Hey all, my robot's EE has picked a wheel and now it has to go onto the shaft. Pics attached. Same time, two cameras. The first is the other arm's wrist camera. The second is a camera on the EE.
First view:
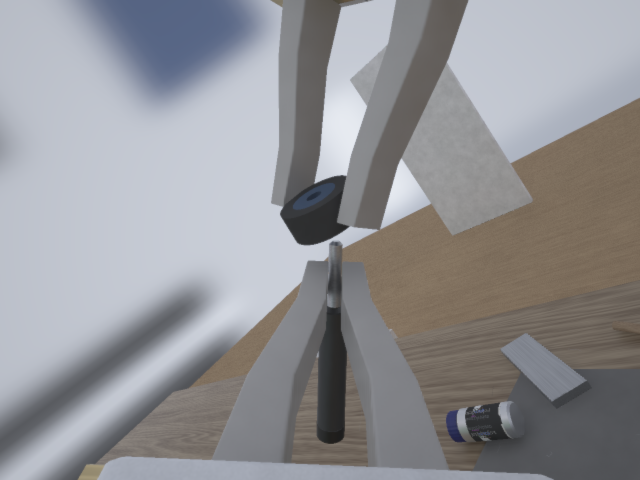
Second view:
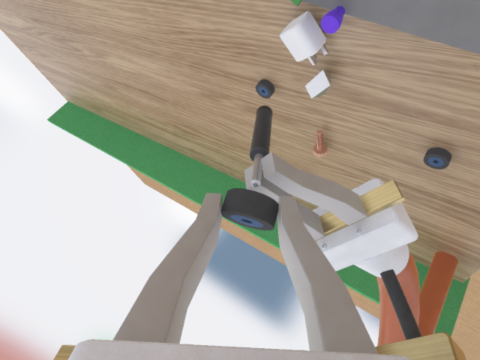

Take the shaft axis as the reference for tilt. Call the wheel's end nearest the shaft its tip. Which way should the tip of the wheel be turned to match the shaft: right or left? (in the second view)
Left
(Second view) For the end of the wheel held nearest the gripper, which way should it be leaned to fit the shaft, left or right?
right
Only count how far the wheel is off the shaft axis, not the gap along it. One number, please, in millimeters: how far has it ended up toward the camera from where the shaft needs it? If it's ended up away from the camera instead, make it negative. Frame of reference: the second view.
-4.2 mm
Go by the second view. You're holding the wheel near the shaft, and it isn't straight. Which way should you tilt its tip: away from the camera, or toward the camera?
away
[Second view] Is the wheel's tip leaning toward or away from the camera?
It's leaning toward the camera.
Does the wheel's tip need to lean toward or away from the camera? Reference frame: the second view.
It needs to lean away from the camera.
